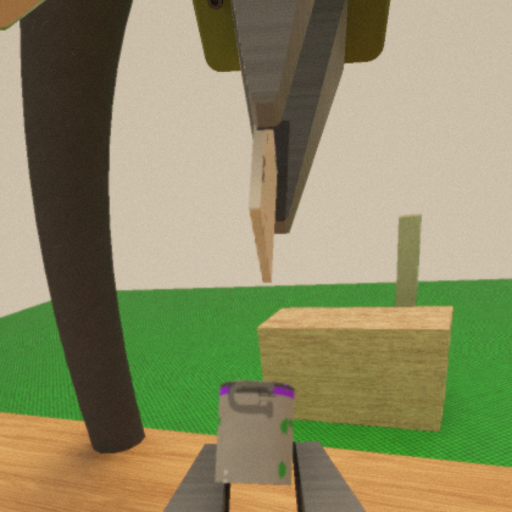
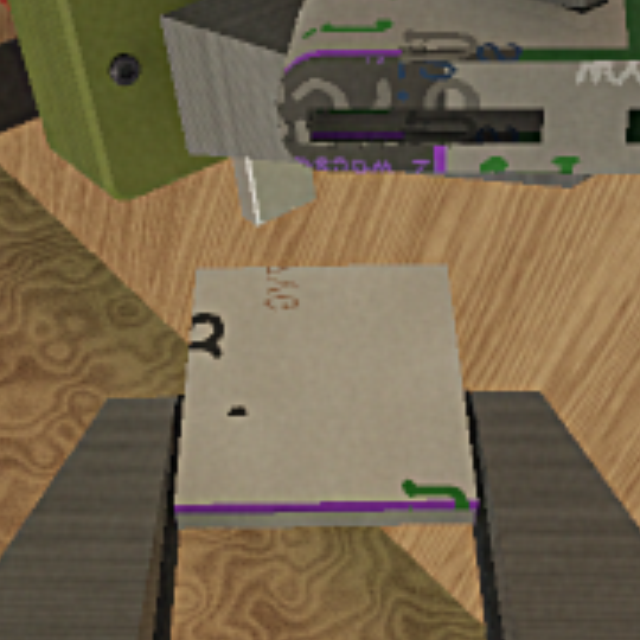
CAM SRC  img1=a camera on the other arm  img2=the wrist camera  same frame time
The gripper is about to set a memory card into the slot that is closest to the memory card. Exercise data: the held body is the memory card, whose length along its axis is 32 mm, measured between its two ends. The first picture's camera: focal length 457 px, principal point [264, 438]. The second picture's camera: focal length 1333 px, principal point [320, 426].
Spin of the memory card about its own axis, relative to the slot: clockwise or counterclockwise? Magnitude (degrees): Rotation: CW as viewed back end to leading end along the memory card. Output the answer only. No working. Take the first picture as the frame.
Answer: 3° clockwise

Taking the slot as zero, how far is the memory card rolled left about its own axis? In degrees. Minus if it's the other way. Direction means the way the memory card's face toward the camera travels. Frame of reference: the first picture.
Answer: 3

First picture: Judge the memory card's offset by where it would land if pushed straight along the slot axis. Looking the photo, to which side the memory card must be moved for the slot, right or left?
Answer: Right

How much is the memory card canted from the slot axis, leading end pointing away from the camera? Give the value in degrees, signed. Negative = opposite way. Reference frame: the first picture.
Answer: -8

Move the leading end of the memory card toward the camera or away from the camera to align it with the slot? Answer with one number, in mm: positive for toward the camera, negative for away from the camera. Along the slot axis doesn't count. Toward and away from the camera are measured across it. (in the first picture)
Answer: -7.7

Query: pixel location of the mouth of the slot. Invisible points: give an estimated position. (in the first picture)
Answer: [265, 398]

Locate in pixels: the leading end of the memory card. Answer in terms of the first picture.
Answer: [261, 250]

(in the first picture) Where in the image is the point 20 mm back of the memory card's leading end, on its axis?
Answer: [265, 170]

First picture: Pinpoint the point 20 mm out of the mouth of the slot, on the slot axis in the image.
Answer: [268, 309]

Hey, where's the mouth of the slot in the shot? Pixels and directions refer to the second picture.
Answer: [424, 126]

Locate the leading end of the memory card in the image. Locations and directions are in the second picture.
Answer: [321, 273]

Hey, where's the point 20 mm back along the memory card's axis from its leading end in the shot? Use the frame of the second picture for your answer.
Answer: [324, 415]

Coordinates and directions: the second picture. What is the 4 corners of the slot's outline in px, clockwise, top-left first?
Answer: [306, 108], [543, 109], [542, 143], [309, 142]

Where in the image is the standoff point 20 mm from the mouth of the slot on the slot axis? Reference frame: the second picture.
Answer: [410, 231]

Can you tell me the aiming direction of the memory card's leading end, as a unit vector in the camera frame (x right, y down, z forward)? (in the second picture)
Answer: [-0.01, -0.69, 0.72]

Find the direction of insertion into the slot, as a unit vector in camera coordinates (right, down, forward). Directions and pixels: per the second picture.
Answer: [0.12, -0.69, 0.71]

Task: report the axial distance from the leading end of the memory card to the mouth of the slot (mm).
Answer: 29.4

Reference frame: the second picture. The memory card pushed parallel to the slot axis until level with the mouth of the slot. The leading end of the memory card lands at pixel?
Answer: [354, 113]

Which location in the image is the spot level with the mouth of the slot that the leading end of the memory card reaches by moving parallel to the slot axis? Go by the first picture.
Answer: [255, 390]
